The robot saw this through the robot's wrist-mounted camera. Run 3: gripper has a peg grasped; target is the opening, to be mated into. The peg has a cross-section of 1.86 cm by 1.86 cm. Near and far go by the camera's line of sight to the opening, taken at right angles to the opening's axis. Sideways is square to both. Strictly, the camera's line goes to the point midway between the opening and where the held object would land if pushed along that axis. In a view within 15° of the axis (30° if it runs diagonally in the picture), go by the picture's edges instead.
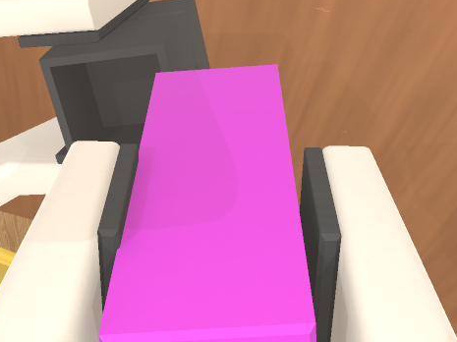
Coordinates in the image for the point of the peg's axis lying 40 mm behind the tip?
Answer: (217, 304)
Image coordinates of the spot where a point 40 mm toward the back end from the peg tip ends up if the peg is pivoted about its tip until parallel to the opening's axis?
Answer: (161, 296)
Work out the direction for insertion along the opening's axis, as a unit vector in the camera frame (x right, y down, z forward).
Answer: [0.16, -0.38, 0.91]
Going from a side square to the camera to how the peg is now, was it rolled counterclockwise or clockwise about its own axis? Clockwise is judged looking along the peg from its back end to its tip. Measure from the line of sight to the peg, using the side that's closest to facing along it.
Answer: Counterclockwise
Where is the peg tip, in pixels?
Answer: (221, 119)
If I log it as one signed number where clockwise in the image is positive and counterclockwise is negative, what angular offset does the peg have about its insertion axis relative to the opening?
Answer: 7°
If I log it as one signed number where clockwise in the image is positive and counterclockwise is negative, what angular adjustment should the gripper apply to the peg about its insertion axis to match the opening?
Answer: -7°
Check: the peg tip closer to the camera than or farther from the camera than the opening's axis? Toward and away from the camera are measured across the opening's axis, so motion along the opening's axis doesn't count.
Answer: Closer
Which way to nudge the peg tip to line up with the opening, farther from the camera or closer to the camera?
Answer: Farther
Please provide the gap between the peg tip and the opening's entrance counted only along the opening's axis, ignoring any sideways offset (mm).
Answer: 7.0 mm
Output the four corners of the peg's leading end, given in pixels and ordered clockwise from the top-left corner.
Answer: (160, 74), (273, 66), (279, 162), (172, 169)
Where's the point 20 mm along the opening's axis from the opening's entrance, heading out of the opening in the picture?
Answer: (76, 173)
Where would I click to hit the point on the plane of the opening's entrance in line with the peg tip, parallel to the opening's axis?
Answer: (228, 100)
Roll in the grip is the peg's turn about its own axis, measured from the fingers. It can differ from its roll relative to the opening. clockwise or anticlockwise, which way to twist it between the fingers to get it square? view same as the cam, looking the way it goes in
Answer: clockwise
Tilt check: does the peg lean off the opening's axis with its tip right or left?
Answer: Left
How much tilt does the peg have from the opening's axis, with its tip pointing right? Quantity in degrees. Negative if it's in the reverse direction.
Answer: -8
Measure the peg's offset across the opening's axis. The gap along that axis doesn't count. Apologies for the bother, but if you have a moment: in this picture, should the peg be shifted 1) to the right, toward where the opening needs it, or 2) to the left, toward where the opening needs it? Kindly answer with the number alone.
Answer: 2
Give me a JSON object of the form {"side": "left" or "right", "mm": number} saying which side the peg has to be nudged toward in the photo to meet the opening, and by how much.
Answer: {"side": "left", "mm": 16.2}
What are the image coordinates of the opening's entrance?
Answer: (116, 111)
